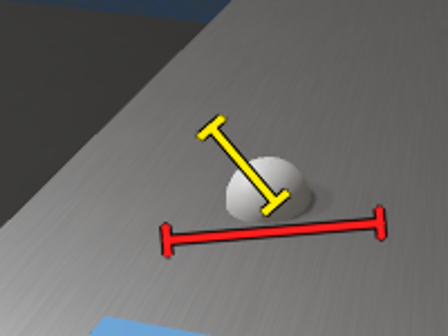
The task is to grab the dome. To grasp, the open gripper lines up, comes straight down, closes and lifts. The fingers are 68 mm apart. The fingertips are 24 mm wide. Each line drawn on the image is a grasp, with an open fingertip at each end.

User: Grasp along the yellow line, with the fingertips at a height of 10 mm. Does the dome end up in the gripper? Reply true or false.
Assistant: false
